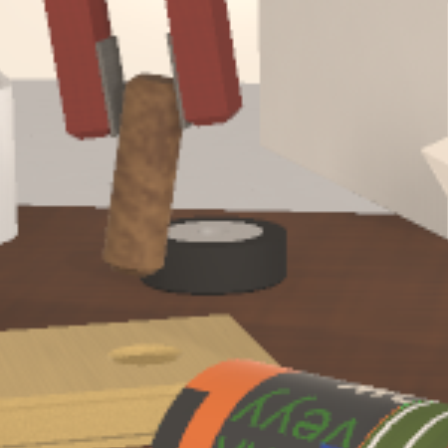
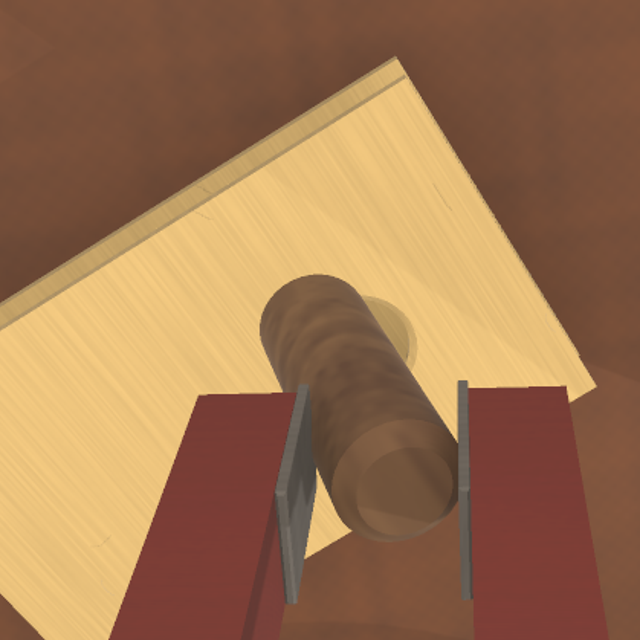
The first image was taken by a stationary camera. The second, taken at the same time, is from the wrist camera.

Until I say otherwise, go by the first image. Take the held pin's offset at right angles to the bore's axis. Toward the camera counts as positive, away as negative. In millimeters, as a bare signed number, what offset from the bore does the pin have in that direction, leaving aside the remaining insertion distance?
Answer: -11.3
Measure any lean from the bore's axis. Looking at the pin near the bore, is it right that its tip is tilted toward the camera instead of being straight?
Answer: No
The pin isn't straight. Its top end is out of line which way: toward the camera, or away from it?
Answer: toward
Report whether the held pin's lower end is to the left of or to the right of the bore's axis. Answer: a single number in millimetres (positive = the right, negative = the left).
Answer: -2.0
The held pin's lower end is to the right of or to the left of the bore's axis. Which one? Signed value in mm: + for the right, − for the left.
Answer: -2.0
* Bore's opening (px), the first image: [145, 354]
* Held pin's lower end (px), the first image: [132, 269]
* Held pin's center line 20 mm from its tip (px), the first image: [146, 163]
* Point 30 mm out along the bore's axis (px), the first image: [141, 189]
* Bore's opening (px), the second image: [358, 350]
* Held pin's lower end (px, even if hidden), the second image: [311, 319]
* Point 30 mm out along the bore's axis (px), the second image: [384, 485]
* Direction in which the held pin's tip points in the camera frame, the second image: [-0.31, -0.39, 0.87]
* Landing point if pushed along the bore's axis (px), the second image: [304, 272]
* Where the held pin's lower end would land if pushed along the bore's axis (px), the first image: [133, 338]
